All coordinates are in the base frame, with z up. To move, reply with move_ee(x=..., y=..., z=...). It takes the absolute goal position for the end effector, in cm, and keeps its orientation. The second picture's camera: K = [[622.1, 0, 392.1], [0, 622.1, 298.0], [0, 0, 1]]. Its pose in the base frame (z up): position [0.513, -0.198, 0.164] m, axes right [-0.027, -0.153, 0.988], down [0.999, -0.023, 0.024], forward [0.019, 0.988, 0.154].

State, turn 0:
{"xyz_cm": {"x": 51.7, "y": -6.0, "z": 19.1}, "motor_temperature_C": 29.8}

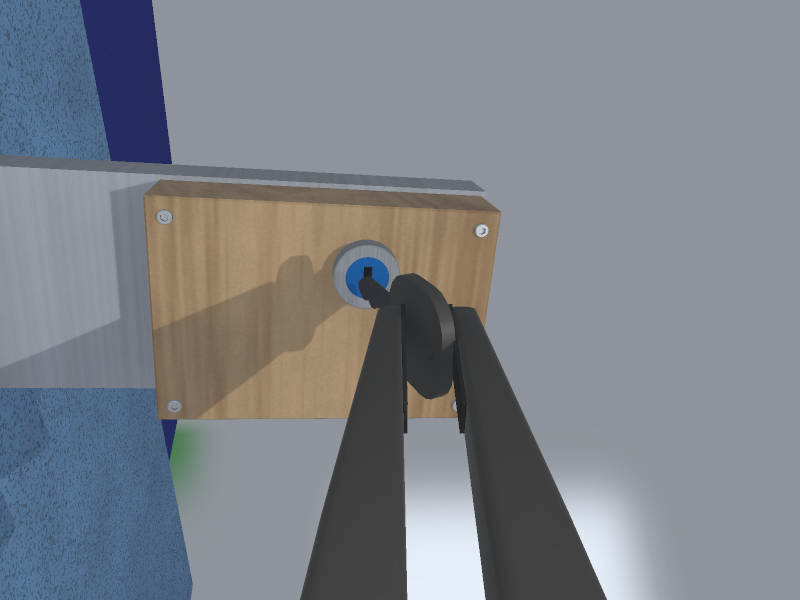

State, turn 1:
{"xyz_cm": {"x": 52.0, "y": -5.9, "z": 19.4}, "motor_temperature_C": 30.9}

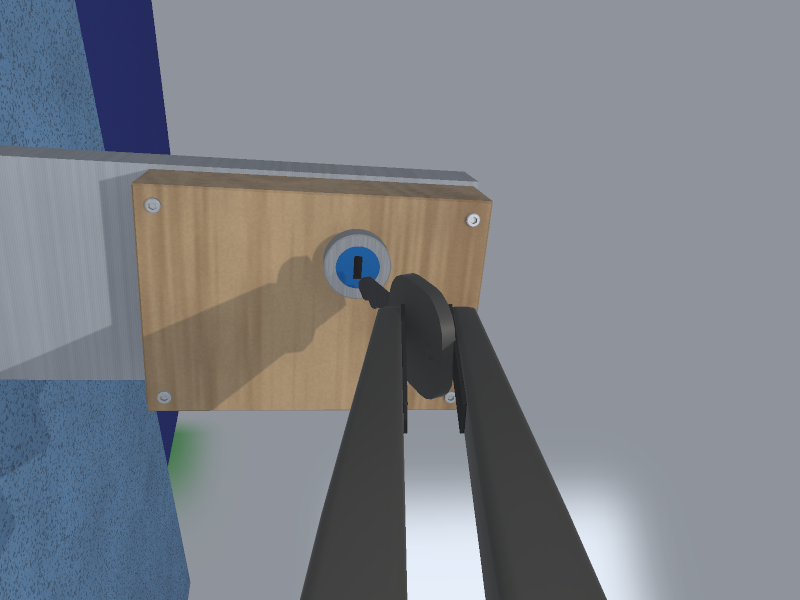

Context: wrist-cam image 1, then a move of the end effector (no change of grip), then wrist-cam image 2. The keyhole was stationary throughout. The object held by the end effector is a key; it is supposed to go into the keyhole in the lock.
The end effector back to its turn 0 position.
move_ee(x=51.7, y=-6.0, z=19.1)
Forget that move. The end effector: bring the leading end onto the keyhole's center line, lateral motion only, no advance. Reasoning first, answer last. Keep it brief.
Now at {"x": 52.0, "y": -5.9, "z": 19.4}
Move by {"x": -0.2, "y": -0.1, "z": -0.1}
x: 52.0 - 0.2 = 51.8
y: -5.9 - 0.1 = -6.0
z: 19.4 - 0.1 = 19.3
So: move_ee(x=51.8, y=-6.0, z=19.3)
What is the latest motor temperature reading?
30.9 C
